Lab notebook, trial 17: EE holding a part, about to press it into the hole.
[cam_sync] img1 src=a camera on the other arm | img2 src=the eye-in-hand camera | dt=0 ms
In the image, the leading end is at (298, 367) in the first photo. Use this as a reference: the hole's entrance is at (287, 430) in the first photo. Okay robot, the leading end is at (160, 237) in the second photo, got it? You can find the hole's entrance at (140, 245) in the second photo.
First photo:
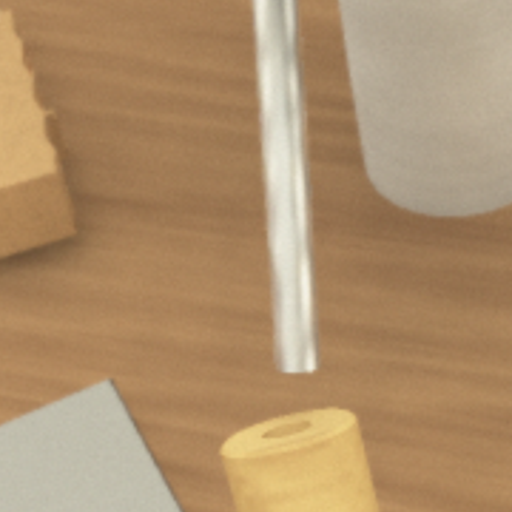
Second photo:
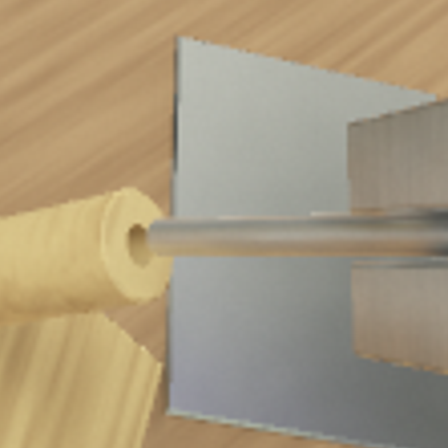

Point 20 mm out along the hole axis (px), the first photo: (232, 219)
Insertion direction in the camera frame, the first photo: [0.23, 0.93, 0.29]
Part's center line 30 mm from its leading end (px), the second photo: (392, 235)
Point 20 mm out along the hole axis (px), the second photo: (288, 215)
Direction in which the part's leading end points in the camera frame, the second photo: [-0.68, 0.05, 0.73]
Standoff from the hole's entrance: 0.61 cm
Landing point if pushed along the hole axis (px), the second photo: (117, 245)
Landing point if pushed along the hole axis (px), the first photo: (314, 431)
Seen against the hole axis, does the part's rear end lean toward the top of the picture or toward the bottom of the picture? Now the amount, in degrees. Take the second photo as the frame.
Down, 8°
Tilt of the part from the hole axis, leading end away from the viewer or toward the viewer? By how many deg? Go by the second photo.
Away, 7°
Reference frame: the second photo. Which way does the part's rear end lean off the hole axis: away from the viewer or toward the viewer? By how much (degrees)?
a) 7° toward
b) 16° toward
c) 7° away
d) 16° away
a
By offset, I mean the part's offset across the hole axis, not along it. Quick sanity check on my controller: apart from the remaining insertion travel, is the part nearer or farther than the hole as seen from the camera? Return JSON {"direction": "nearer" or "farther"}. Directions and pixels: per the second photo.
{"direction": "nearer"}
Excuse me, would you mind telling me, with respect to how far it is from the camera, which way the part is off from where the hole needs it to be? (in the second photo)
Too near the camera
